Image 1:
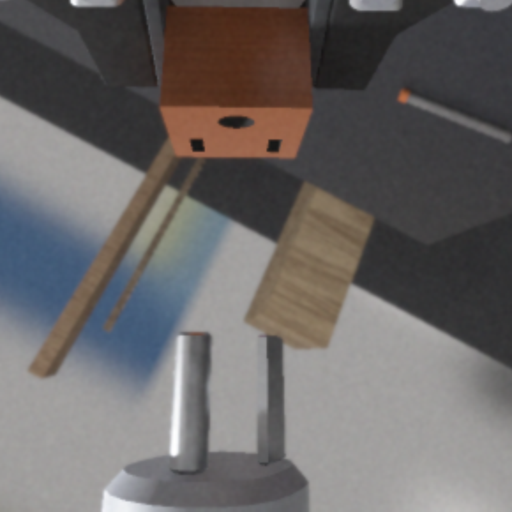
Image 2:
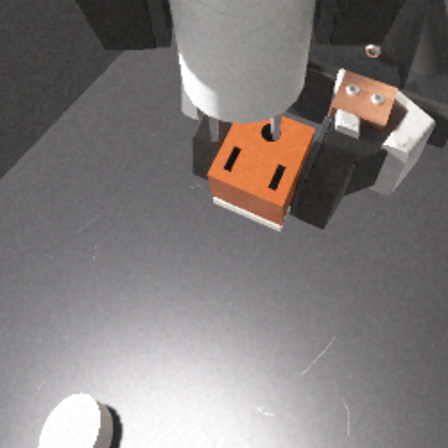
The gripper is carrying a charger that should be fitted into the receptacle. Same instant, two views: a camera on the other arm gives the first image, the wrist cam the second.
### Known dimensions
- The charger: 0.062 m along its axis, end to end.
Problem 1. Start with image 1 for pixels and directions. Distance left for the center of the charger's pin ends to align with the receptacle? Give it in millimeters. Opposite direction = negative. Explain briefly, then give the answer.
Tip at (215, 334), receptacle at (235, 135)
Gap along the axis ≈ 28.5 mm
Pushed straight in, it lands at (219, 142)
Its miss has a component of 15.9 px left
Scale that way ≈ 6.25 px/mm
Offset = 15.9 / 6.25 = 2.5 mm
Answer: -2.5

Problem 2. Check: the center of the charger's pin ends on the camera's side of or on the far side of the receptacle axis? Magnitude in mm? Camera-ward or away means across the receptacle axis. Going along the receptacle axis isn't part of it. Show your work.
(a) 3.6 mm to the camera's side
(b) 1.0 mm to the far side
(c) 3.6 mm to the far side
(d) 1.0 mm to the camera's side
Image 1: tip at (215, 334), receptacle at (235, 135)
Image 2: tip at (244, 107), receptacle at (262, 151)
Let g be the gap along the axis, d the offset away from image 1's camera, and s the offset to the right in image 1
s ≈ -2.5 mm
In image 1 it looks 28.1 mm out along the axis: 0.94 g + 0.33 d + 0.01 s = 28.1
In image 2 it looks 9.4 mm out along the axis: 0.4 g - 0.83 d - 0.38 s = 9.4
Solving: g = 28.6 mm, d = 3.6 mm
Answer: c

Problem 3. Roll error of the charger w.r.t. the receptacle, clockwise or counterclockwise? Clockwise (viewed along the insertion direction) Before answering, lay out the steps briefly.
Across its tip, its midline runs from (171, 335) to (261, 333)
Matched to the receptacle, that would run from (164, 334) to (265, 334)
So it's rolled about 26° counterclockwise
Answer: Counterclockwise

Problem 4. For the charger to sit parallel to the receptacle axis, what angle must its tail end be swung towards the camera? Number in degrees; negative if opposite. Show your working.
If it were straight, the charger would be seen about 91° from end-on
It's seen about 87° from end-on
Its tail end leans 91 - 87 = 4° towards the camera, so its tip points away from the camera
Answer: -4
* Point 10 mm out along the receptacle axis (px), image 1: (235, 198)
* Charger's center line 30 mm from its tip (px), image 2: (243, 18)
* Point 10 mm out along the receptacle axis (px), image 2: (262, 134)
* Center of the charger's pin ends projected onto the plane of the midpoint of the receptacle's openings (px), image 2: (247, 159)

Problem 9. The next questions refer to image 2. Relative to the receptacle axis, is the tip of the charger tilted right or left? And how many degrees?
Left, 1°
